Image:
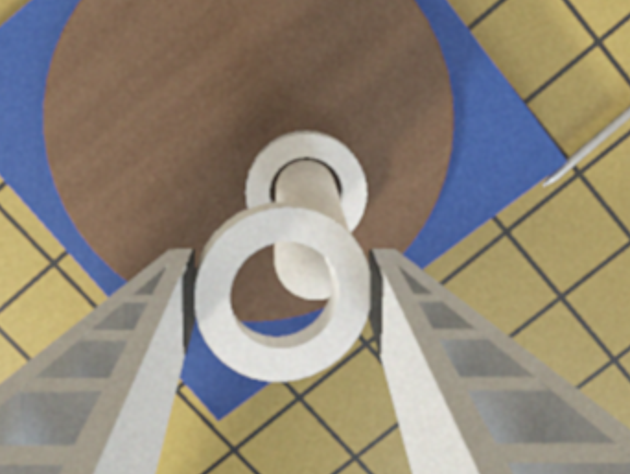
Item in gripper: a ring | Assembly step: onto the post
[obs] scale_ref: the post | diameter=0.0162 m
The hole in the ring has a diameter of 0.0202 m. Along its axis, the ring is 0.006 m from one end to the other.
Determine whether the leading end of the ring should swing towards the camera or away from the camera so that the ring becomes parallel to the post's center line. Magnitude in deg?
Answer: Towards, 2 deg
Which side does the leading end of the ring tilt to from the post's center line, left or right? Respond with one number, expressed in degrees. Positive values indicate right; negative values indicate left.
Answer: -10
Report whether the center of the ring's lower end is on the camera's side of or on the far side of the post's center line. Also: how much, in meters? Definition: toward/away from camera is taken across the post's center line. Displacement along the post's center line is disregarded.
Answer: Far side, 0.0019 m
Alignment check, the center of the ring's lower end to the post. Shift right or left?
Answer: Right
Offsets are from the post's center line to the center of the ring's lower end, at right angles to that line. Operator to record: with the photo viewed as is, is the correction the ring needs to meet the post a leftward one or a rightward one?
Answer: Rightward
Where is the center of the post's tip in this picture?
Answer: (316, 260)
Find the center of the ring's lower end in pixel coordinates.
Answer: (279, 285)
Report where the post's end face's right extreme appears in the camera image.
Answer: (357, 257)
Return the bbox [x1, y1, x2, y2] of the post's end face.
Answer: [275, 220, 357, 299]
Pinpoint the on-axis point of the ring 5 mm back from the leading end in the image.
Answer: (284, 294)
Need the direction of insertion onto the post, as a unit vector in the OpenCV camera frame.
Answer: [0.00, -0.18, 0.98]
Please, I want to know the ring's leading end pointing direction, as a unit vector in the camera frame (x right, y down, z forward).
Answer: [-0.17, -0.13, 0.98]
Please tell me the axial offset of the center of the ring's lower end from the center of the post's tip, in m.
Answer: 0.0075 m
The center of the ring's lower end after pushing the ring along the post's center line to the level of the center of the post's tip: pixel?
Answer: (279, 272)
